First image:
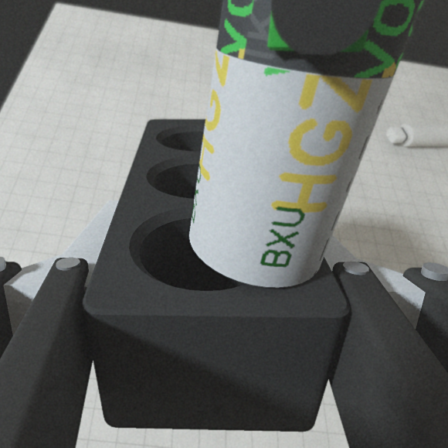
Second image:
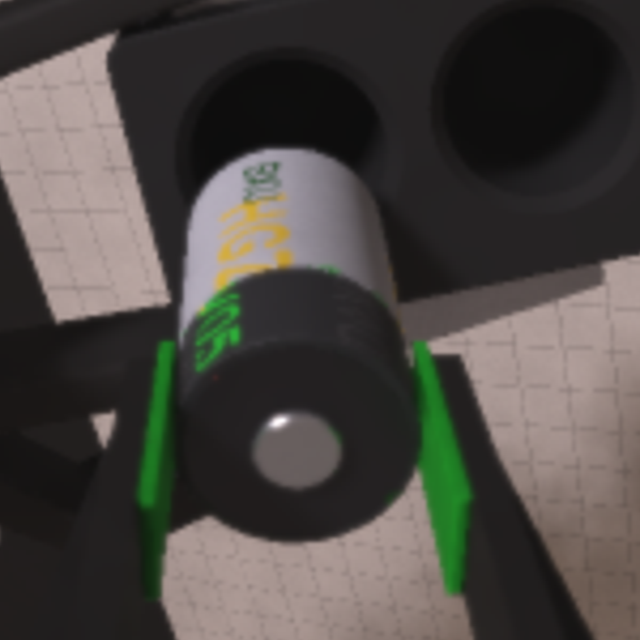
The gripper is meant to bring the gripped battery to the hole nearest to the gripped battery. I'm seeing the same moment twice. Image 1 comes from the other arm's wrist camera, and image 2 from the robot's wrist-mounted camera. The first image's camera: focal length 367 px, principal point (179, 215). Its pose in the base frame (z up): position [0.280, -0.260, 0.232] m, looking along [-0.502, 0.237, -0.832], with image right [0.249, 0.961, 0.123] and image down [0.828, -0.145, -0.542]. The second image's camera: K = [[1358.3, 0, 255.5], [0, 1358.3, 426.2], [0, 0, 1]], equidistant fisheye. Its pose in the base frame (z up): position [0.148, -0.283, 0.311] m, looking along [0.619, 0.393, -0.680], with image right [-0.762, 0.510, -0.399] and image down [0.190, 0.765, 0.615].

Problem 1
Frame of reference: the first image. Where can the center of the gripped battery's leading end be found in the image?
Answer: (253, 243)
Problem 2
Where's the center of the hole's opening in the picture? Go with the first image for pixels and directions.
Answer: (202, 241)
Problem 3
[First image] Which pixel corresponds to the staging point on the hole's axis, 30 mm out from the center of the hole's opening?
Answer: (206, 93)
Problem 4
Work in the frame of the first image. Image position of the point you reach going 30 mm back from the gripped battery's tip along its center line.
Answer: (293, 89)
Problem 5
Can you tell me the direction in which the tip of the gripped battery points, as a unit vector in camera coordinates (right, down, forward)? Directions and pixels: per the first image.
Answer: [-0.10, 0.85, 0.52]
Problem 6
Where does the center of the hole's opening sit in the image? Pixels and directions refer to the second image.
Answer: (289, 158)
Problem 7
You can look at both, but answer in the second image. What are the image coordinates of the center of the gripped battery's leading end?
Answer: (285, 236)
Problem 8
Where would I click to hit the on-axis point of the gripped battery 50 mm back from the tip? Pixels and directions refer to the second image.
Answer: (297, 447)
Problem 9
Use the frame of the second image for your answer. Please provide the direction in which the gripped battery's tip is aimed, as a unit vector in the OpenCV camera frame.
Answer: [-0.01, -0.55, 0.83]
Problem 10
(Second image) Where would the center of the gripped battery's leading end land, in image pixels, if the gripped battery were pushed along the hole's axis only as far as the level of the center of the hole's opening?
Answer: (285, 233)
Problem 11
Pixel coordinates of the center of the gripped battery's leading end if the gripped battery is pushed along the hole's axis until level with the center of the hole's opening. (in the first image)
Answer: (252, 249)
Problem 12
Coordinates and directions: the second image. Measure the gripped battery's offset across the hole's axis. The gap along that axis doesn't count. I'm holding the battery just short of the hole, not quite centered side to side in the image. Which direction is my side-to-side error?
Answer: Leftward.
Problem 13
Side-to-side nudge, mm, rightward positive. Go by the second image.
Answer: 1.4 mm
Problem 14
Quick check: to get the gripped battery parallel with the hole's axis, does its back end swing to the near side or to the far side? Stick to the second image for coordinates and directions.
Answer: near side
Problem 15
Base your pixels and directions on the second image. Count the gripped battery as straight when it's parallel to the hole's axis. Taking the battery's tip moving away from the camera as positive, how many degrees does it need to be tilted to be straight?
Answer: 6°
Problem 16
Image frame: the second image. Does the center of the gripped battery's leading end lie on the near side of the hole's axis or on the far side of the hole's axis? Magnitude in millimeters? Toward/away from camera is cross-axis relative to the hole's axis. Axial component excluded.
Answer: far side, 10.4 mm
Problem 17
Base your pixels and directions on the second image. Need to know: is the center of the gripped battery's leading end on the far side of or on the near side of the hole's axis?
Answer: far side
